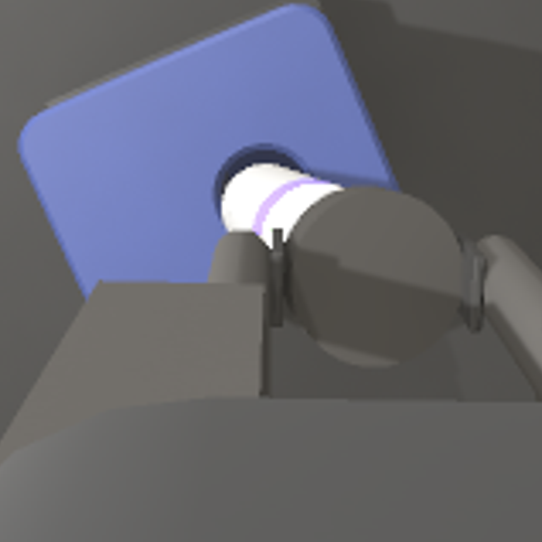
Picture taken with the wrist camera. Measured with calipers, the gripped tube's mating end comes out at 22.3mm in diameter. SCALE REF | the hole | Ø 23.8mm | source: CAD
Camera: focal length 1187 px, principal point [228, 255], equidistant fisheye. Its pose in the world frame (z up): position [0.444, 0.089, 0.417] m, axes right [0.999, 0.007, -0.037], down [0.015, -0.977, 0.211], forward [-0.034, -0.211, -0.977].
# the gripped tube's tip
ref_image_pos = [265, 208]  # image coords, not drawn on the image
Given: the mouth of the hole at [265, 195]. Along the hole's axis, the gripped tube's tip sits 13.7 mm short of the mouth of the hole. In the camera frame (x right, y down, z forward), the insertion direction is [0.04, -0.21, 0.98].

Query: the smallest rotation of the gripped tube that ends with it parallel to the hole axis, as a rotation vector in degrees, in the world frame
[5, -8, 0]
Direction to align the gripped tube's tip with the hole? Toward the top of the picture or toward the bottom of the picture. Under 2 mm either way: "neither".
neither
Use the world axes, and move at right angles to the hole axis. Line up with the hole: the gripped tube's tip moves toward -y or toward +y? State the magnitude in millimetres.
+y, 1 mm
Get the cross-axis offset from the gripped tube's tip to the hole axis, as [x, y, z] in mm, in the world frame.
[-0.1, 1.1, 0.0]
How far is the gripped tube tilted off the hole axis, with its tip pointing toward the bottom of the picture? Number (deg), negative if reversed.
+5
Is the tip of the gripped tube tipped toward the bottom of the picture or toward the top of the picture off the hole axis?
Down
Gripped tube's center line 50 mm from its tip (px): [297, 228]
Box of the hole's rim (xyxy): [220, 150, 310, 239]
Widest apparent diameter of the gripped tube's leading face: 79 px
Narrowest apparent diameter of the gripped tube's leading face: 78 px
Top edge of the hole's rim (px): [265, 150]
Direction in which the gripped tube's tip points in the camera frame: [-0.11, -0.13, 0.99]
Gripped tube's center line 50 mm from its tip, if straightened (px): [263, 248]
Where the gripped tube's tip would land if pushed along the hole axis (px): [265, 199]
